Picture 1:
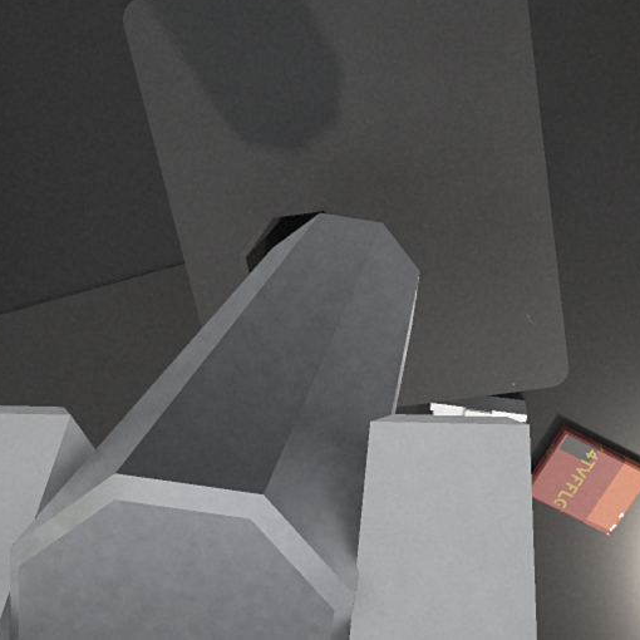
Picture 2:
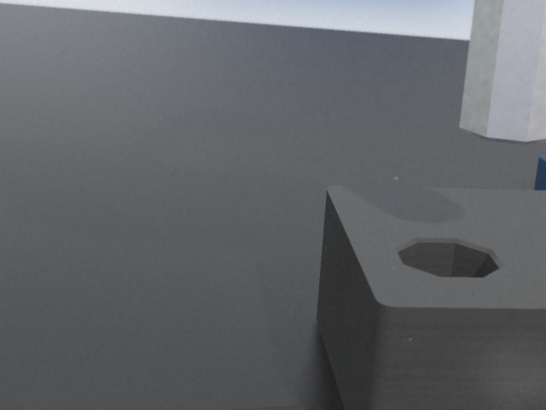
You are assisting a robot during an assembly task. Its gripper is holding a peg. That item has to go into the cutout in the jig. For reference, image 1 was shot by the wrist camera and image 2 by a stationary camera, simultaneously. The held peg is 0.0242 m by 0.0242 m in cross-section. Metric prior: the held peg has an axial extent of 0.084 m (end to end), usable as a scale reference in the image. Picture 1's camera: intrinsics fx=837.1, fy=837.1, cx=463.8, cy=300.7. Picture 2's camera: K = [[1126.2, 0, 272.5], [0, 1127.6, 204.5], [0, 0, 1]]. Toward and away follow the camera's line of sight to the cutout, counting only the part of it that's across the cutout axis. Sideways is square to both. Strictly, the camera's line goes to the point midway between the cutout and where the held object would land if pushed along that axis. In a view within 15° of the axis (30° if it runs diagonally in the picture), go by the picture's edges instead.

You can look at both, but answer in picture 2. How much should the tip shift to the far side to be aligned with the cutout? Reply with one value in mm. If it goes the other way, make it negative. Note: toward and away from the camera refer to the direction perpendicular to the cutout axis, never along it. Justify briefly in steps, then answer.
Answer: Picture 2: tip at (506, 131), cutout at (448, 256)
Picture 1: tip at (343, 286), cutout at (309, 274)
Let g be the gap along the axis, d the offset away from picture 2's camera, and s the offset to the right in picture 2
s ≈ 10.7 mm
In picture 2 it looks 34.4 mm out along the axis: 0.93 g + 0.36 d - 0.01 s = 34.4
In picture 1 it looks -1.3 mm out along the axis: 0.34 g - 0.86 d - 0.39 s = -1.3
Solving: g = 33.3 mm, d = 9.8 mm
Final answer: -9.8
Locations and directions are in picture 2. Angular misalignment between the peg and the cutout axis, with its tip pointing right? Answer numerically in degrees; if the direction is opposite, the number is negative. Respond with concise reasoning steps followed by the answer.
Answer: Tip at (506, 131)
30 mm back along its center line: (521, 17)
If it were straight, that would be at (521, 17)
The difference has a component of 0.0 px right
At about 4.02 px/mm, that's 0.0 / 4.02 = 0.0 mm
Its rear end leans asin(0.0 / 30) = 0° that way
Final answer: 0
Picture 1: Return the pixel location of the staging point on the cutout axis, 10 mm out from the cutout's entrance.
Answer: (300, 289)
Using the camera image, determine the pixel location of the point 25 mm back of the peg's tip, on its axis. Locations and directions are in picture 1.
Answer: (318, 341)
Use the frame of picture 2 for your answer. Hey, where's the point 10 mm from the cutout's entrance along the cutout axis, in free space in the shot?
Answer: (452, 221)
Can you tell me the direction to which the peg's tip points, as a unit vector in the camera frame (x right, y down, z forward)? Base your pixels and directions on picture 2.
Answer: [-0.06, 0.94, 0.33]
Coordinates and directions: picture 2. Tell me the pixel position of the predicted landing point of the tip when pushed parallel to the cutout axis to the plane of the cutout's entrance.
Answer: (490, 249)
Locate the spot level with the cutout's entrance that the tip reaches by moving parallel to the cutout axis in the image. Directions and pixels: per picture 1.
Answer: (367, 238)
